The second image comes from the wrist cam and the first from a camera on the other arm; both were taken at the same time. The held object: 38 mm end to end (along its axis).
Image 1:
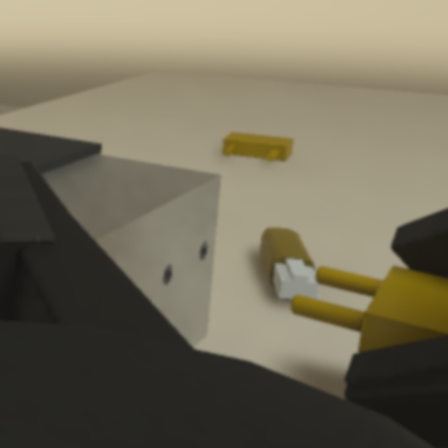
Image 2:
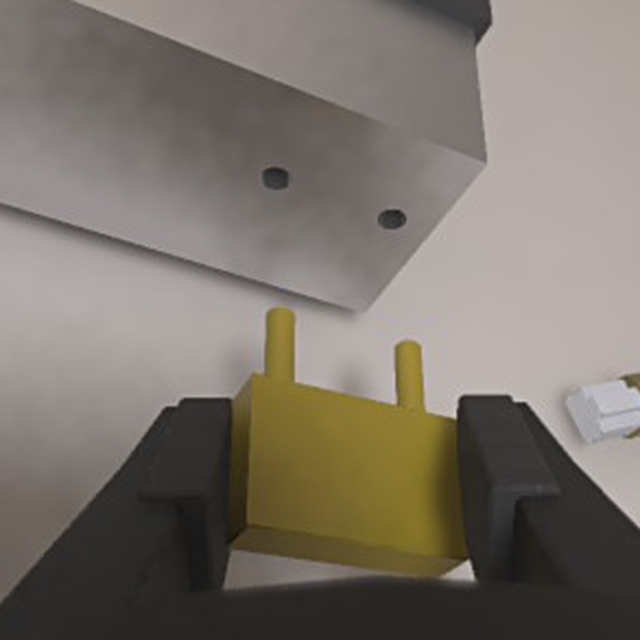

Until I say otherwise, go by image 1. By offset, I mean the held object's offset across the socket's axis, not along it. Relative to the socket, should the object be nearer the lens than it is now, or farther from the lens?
Nearer
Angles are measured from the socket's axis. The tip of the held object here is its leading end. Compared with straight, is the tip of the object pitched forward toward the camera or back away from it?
The tip is pitched forward toward the camera.
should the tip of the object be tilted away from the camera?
yes
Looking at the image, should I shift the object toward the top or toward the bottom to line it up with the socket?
Shift it toward the bottom of the image.
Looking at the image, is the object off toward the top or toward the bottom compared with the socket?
It's off toward the top of the image.
